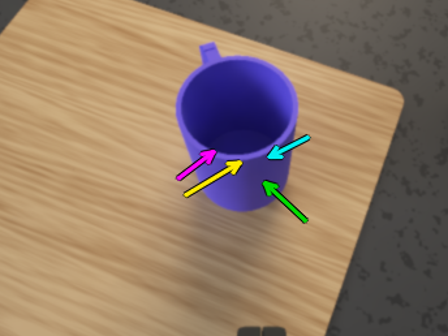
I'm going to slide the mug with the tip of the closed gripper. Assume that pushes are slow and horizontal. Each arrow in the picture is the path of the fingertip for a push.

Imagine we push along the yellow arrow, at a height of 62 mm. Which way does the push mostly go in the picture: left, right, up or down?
right

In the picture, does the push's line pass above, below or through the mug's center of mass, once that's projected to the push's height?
Below it

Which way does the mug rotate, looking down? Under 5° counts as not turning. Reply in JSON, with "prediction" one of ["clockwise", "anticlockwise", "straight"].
{"prediction": "anticlockwise"}
